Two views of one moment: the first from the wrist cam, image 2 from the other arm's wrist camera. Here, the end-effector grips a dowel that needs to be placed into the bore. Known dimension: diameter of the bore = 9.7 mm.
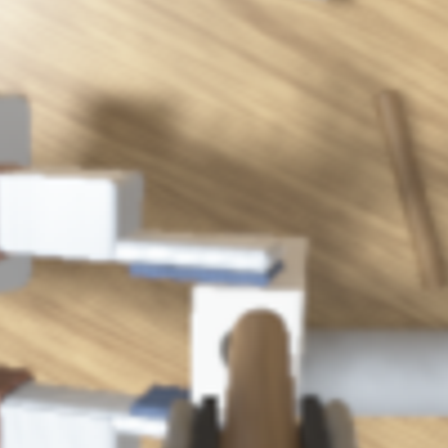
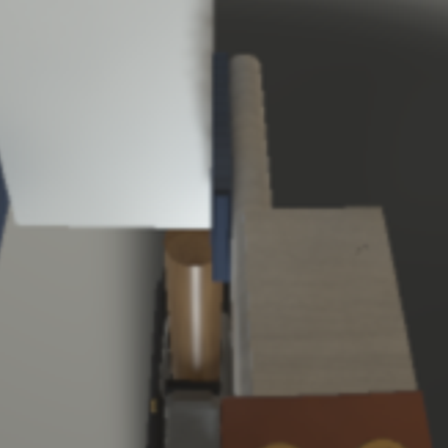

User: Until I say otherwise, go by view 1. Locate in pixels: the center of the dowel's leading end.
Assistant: (260, 335)
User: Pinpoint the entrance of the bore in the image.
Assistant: (246, 350)
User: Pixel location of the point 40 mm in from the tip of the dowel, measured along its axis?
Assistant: (260, 422)
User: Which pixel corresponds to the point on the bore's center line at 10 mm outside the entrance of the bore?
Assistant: (242, 367)
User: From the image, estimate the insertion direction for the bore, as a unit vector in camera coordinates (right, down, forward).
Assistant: [0.05, -0.19, 0.98]
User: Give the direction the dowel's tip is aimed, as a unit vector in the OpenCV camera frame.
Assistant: [0.00, -0.19, 0.98]
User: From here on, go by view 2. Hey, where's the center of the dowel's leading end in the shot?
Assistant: (194, 241)
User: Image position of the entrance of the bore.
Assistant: (128, 171)
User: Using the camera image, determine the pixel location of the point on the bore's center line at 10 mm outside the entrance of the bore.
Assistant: (131, 214)
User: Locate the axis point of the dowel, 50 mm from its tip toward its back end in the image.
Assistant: (195, 369)
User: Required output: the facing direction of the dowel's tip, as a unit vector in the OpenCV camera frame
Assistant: [0.00, -0.73, -0.68]
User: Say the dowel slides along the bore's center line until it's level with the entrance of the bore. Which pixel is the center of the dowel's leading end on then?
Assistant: (193, 153)
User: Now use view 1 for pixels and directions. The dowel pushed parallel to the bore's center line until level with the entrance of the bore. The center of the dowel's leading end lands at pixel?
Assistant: (267, 303)
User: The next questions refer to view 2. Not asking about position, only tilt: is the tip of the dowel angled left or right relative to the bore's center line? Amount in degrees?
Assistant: 0°
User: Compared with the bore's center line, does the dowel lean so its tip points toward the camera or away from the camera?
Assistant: Toward
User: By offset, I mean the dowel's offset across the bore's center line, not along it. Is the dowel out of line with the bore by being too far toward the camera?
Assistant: No
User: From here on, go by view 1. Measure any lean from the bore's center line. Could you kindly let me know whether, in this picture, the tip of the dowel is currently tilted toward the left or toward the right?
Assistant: The tip is tilted toward the left.
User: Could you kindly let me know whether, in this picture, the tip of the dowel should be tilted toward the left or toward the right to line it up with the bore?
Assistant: The tip should be tilted toward the right.
